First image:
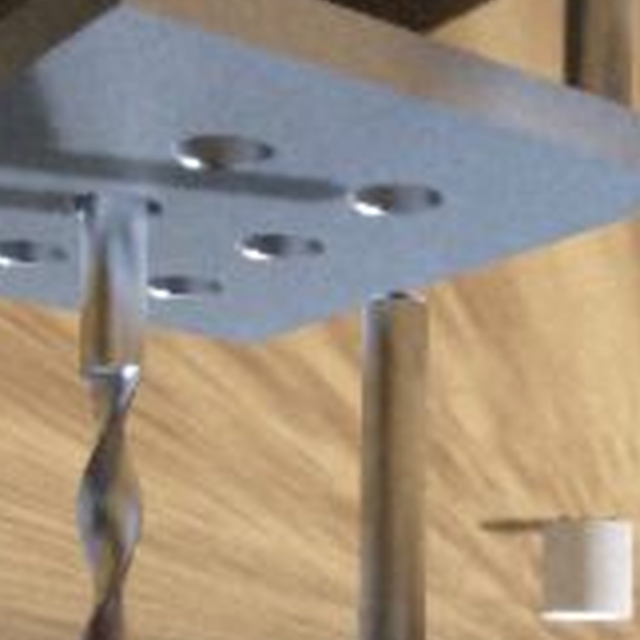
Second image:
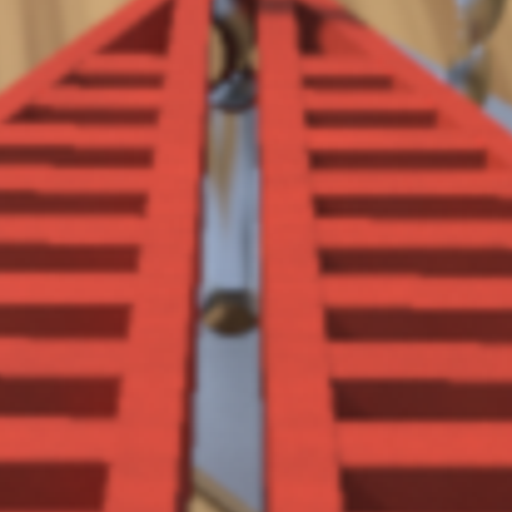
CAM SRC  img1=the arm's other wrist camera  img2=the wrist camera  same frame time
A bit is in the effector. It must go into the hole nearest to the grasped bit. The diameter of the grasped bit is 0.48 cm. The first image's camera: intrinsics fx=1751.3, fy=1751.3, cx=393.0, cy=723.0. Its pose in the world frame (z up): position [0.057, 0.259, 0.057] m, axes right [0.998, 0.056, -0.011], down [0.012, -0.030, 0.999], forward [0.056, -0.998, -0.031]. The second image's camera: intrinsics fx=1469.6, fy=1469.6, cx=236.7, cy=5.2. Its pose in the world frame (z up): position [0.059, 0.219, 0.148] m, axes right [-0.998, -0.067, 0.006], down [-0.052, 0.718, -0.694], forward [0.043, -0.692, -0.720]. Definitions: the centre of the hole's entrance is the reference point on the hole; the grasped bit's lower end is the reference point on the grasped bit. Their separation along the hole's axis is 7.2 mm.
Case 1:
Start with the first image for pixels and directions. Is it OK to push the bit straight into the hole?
Yes. It's lined up and straight, so guide it straight in.
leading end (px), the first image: (395, 299)
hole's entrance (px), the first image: (396, 200)
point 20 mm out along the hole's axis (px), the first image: (393, 478)
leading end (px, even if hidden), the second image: (232, 271)
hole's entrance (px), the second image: (232, 309)
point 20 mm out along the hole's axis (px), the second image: (232, 194)
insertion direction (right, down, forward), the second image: [-0.01, 0.69, 0.72]
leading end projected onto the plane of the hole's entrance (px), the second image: (232, 310)
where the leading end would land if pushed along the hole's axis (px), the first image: (396, 200)
